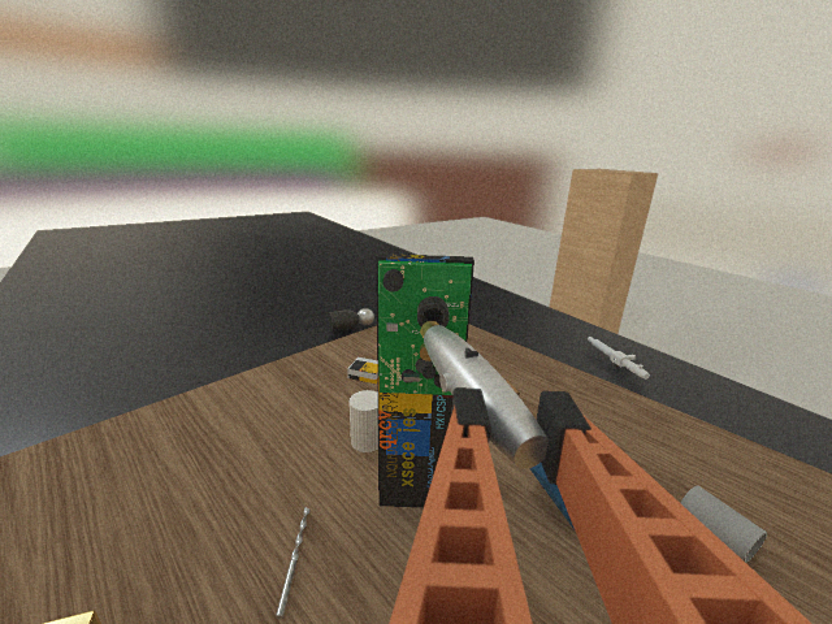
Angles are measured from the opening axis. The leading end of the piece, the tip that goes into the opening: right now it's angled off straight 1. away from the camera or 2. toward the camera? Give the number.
2
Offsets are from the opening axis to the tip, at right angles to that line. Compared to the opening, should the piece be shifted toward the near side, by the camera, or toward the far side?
Toward the near side, 1.5 mm.
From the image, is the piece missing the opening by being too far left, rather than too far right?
Yes
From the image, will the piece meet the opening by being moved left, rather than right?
No
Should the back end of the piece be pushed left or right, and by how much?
Left, 20.4°
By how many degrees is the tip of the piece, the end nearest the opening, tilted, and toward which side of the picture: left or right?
20.4° to the left
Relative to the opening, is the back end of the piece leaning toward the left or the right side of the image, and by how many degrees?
Toward the right side, 20.4 degrees
